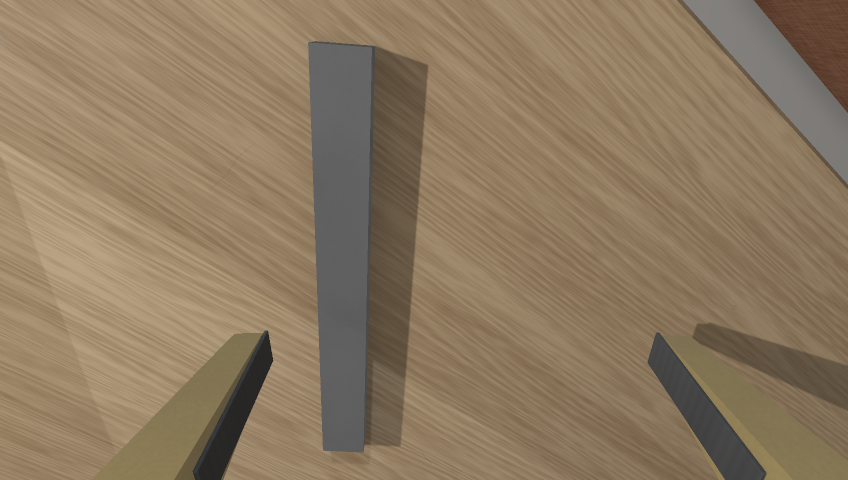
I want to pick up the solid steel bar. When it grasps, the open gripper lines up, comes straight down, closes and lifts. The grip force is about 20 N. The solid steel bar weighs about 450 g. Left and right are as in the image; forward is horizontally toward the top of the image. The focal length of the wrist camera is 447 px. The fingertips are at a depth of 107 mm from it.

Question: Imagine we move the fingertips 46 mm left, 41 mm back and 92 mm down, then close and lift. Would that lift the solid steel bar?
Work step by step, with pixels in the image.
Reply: Open fingertips: [245, 286] and [442, 287]
Their height above the table: 7 mm
Way in: clear.
The fingers overlap it by 5 mm from their tips.
Width at the pads: 22 mm
Once gripped, the pads press on it head-on.
Weight: about 450 g
Center of mass: [344, 286], 1 mm horizontally from the middle of where it's gripped
The pads can hold that.
Answer: Yes
